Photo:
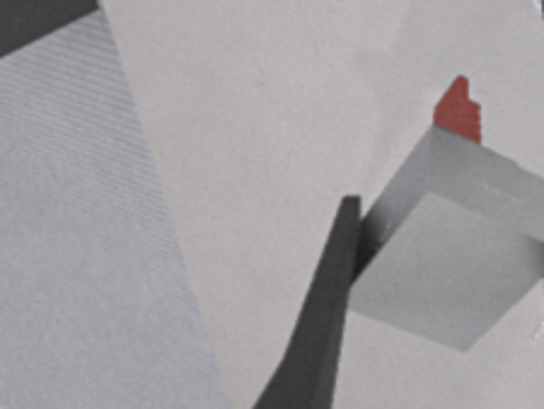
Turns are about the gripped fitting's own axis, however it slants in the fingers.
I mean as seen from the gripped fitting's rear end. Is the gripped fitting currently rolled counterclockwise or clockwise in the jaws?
clockwise
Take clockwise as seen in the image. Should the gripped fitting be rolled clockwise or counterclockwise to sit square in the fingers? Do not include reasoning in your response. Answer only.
counterclockwise
